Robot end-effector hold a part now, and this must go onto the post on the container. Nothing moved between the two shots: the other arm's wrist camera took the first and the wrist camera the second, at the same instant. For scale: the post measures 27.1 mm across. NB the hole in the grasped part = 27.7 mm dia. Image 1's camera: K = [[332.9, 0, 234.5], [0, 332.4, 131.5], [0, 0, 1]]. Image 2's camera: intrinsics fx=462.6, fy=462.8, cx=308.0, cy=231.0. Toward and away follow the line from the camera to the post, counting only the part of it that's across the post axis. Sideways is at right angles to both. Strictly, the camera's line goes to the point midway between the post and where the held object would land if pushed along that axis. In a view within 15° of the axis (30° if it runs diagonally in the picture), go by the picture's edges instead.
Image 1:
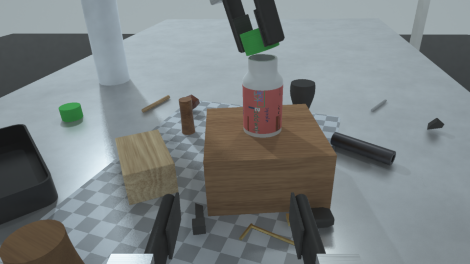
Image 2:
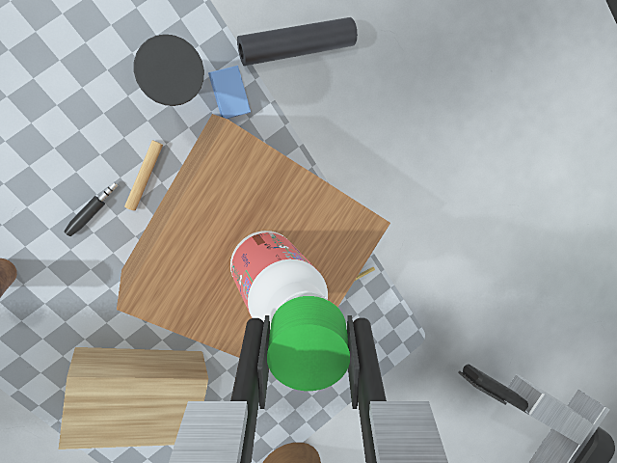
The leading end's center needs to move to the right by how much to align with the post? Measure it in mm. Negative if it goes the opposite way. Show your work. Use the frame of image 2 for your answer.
Leading end at (308,327), post at (303,320)
Gap along the axis ≈ 6.6 mm
Pushed straight on, it lands at (303,320)
Its miss has a component of 0.0 px to the left
Scale that way ≈ 2.36 px/mm
Offset = 0.0 / 2.36 = 0.0 mm
Answer: 0.0
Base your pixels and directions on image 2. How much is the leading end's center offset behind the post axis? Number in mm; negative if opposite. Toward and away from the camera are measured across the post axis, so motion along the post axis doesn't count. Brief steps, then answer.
Image 2: leading end at (308,327), post at (303,320)
Image 1: leading end at (262,50), post at (262,57)
Let g be the gap along the axis, d the offset away from image 2's camera, and s the offset to the right in image 2
s ≈ 0.0 mm
In image 2 it looks 3.5 mm out along the axis: 0.54 g + 0.84 d = 3.5
In image 1 it looks 6.4 mm out along the axis: 0.97 g - 0.25 d - 0.09 s = 6.4
Solving: g = 6.6 mm, d = -0.1 mm
Answer: -0.1
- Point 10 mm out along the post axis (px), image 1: (262,46)
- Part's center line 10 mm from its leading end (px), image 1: (259,39)
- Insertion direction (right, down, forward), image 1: [0.03, 0.89, 0.46]
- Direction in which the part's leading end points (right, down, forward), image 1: [0.32, 0.91, 0.27]
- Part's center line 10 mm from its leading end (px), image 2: (308,343)
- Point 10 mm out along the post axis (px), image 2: (311,331)
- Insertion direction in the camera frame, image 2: [-0.32, -0.28, 0.91]
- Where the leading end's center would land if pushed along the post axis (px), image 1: (262,57)
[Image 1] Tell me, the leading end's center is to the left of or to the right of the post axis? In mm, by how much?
0.0 mm
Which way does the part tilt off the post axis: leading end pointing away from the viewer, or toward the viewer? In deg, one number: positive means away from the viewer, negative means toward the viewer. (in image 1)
-10
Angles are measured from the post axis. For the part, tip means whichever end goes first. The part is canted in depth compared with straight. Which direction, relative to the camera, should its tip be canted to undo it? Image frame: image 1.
Away from the camera
